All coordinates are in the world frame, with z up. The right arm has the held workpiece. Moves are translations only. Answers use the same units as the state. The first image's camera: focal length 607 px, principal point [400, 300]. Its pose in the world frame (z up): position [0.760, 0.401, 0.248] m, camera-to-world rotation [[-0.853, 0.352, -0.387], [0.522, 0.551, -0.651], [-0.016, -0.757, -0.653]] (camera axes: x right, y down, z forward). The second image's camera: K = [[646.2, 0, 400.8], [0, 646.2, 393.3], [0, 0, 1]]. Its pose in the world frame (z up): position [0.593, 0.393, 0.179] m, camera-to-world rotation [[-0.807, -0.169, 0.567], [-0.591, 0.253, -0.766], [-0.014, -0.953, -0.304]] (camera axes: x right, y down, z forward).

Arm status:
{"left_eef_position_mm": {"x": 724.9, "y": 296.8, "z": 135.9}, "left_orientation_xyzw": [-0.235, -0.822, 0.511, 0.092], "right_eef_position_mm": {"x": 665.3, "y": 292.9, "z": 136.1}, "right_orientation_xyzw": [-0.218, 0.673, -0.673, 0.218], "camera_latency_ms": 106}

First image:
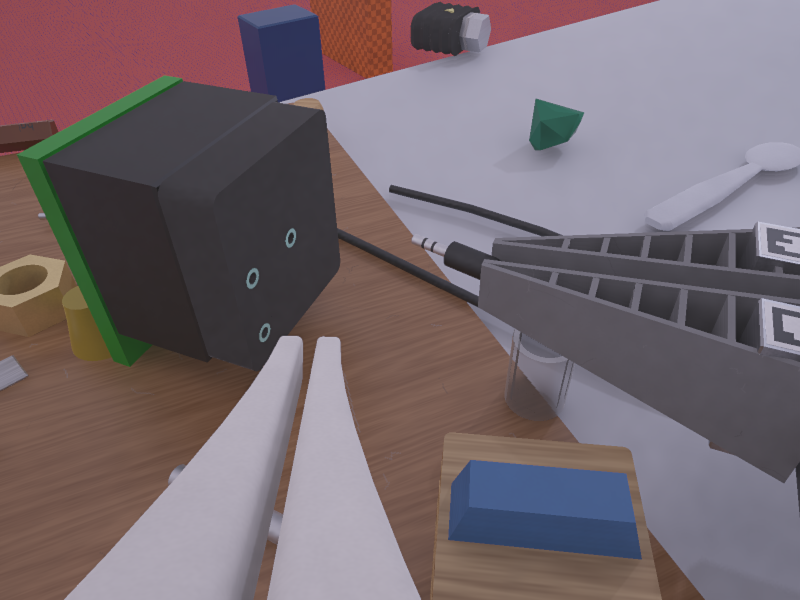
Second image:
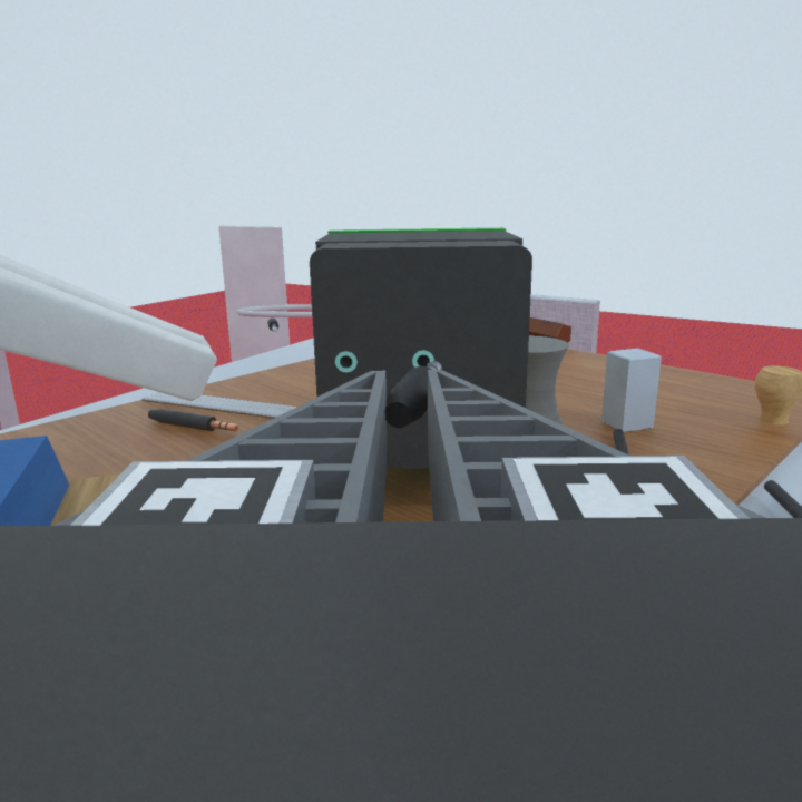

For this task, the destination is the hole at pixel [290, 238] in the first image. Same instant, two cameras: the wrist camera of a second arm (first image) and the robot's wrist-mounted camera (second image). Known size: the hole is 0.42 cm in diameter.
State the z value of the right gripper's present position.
136.1 mm
